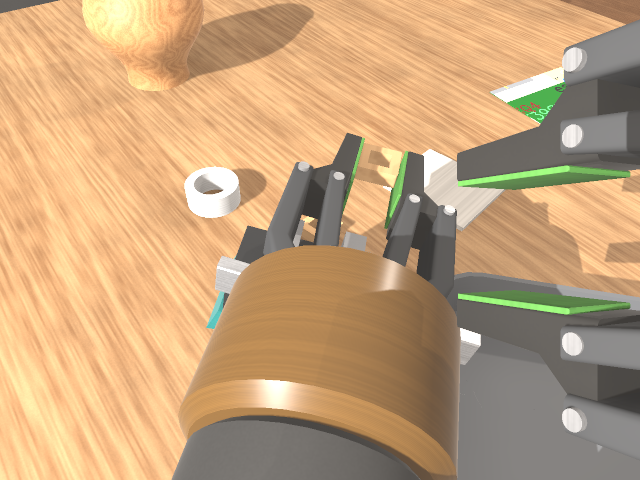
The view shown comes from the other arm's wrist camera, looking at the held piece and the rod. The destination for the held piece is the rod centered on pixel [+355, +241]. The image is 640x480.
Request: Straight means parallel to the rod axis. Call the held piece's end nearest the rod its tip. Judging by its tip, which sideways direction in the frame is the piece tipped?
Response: Right
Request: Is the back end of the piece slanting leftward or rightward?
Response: It slants leftward.
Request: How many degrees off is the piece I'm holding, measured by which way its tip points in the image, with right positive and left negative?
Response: 3°
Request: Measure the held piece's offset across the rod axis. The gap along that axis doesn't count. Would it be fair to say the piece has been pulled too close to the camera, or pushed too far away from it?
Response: pushed
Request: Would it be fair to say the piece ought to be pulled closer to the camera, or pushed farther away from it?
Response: pulled
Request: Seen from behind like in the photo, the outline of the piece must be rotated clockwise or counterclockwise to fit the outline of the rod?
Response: counterclockwise
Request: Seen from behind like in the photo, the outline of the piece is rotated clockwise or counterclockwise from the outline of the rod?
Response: clockwise
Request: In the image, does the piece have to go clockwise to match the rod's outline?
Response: No.
